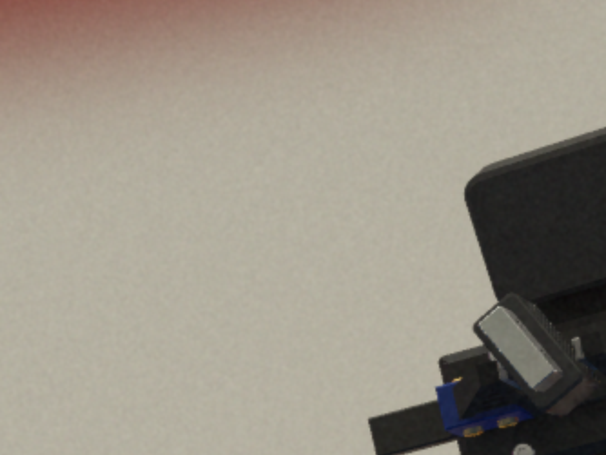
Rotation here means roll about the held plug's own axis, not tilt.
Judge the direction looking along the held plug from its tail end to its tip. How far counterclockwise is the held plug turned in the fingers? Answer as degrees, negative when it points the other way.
-26
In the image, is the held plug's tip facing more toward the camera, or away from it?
toward
